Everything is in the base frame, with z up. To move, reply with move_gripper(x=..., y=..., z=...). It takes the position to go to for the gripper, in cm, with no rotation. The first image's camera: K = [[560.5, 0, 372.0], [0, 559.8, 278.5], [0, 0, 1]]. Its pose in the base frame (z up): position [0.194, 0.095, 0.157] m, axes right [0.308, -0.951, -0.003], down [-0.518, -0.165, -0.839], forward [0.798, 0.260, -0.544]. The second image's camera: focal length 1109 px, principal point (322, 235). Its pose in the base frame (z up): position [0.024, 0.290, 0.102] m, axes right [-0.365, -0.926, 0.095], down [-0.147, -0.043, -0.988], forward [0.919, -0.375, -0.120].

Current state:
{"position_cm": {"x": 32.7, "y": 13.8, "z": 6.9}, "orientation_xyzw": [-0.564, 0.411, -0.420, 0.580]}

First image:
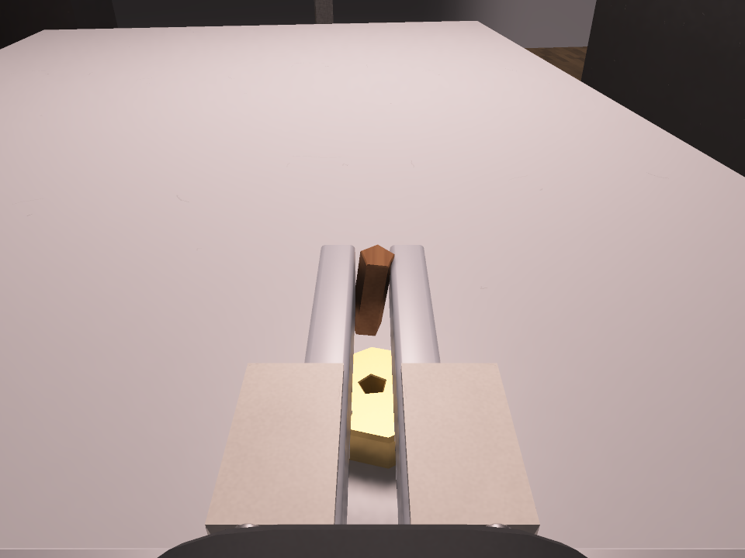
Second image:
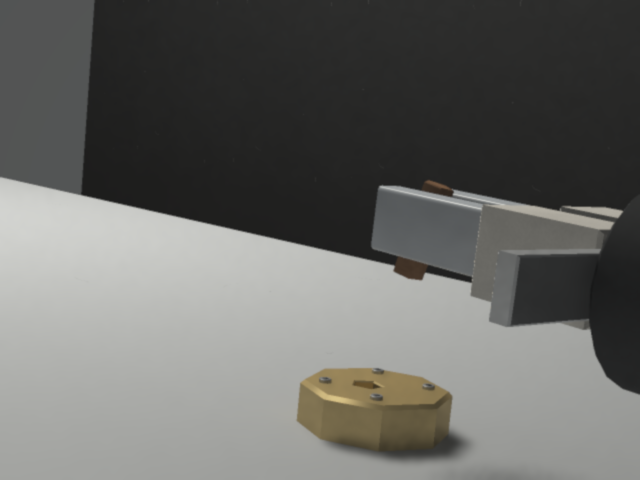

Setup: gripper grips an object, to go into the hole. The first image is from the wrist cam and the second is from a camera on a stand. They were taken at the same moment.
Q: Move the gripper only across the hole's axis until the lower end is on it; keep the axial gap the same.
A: move_gripper(x=34.2, y=14.1, z=6.9)
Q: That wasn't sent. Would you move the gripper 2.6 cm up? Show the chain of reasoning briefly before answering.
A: Now at {"x": 32.7, "y": 13.8, "z": 6.9}
Move by {"x": 0.0, "y": 0.0, "z": 2.6}
x: 32.7 + 0.0 = 32.7
y: 13.8 + 0.0 = 13.8
z: 6.9 + 2.6 = 9.5
Answer: move_gripper(x=32.7, y=13.8, z=9.5)
